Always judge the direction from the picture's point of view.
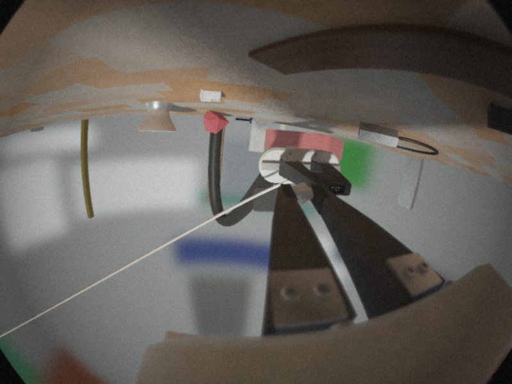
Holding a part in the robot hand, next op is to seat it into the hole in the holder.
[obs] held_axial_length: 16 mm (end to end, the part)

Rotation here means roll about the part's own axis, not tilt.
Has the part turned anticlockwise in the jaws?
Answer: Yes
